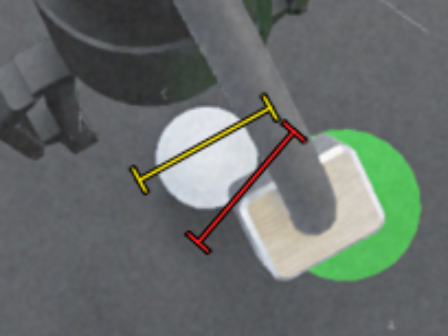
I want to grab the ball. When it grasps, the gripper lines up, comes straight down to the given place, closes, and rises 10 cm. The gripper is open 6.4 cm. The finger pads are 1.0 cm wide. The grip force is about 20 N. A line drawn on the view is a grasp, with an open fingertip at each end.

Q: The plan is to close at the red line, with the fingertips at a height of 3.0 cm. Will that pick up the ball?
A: No.
